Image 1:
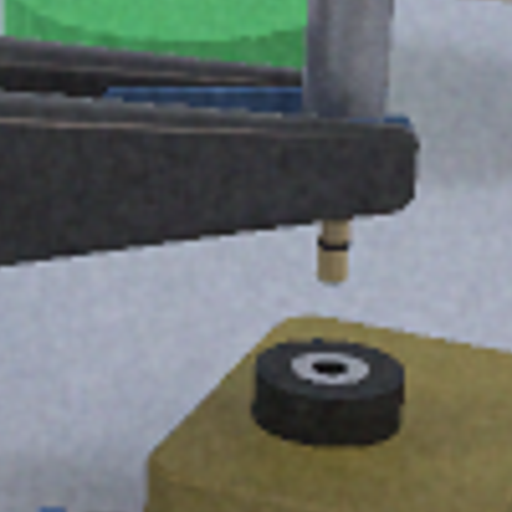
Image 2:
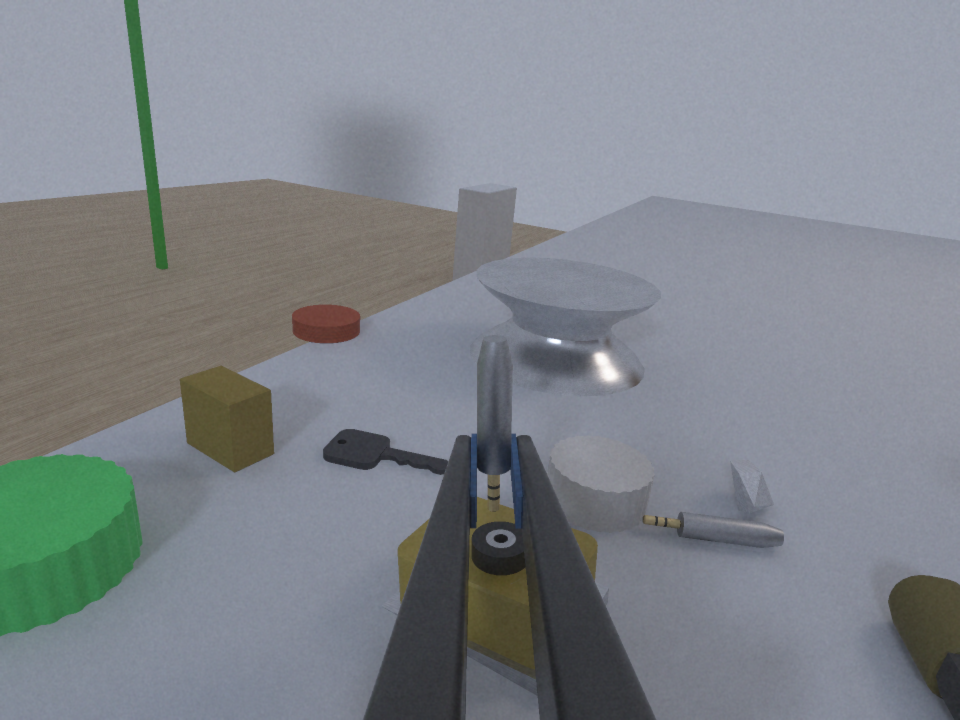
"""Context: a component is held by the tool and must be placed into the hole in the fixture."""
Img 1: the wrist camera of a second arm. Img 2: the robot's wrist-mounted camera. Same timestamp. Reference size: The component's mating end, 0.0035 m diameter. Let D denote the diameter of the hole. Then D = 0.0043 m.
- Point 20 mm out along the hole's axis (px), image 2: [501, 478]
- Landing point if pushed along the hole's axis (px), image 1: [325, 360]
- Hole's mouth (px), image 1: [329, 368]
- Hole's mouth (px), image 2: [500, 538]
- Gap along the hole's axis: 9.8 mm
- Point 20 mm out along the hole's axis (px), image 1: [341, 203]

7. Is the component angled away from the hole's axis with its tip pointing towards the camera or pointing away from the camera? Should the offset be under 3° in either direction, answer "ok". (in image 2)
ok
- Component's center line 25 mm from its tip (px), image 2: [494, 430]
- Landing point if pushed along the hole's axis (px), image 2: [493, 538]
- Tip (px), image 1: [331, 280]

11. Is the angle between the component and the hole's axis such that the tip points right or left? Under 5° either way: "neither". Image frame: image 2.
neither

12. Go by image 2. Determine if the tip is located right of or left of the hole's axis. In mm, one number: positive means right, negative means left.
-2.2

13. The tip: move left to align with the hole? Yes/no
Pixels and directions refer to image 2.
No
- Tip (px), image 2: [493, 509]
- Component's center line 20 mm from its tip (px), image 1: [342, 113]

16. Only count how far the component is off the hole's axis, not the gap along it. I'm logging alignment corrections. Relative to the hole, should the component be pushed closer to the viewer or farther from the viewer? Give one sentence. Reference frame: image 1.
It should be pushed closer to the viewer.
